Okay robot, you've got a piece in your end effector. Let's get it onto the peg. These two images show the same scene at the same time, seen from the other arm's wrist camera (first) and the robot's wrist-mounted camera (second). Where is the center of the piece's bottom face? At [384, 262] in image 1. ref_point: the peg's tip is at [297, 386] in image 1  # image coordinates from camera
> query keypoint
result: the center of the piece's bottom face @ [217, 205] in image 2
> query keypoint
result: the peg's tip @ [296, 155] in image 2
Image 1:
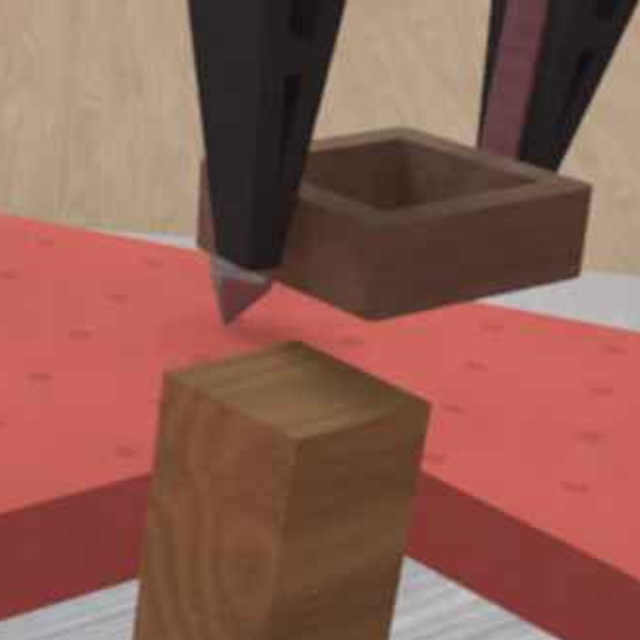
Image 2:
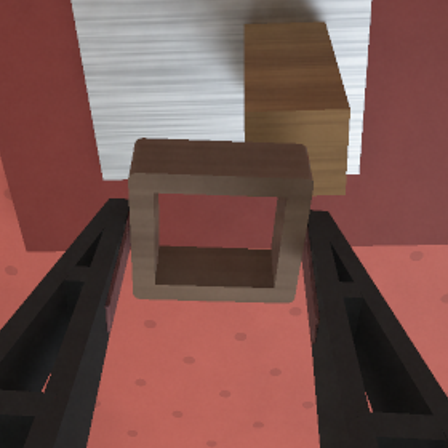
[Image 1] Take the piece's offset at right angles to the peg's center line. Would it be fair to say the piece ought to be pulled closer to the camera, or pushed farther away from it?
pulled
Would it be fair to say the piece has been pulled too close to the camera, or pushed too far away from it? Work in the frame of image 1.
pushed
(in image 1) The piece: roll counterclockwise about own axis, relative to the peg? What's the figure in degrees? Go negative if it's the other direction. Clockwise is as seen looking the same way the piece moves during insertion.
-6
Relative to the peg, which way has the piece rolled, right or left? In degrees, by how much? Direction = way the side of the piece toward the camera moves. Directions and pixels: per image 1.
left, 6°
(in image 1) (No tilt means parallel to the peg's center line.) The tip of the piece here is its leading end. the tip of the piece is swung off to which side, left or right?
right
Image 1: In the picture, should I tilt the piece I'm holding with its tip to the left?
Yes
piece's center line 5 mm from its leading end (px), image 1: [388, 216]
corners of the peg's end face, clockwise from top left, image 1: [163, 371], [297, 339], [432, 402], [296, 440]
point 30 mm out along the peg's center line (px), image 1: [340, 97]
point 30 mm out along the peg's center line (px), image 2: [310, 265]
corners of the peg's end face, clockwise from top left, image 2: [243, 112], [350, 109], [345, 194], [246, 197]
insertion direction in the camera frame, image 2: [0.03, -0.51, 0.86]
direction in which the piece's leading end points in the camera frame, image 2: [-0.01, -0.56, 0.83]
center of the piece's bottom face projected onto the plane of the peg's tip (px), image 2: [219, 173]
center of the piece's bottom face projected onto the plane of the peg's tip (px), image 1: [369, 349]
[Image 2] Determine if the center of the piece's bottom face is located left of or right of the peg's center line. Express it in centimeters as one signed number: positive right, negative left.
-1.49
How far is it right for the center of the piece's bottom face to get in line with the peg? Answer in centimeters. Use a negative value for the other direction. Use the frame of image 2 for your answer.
1.49
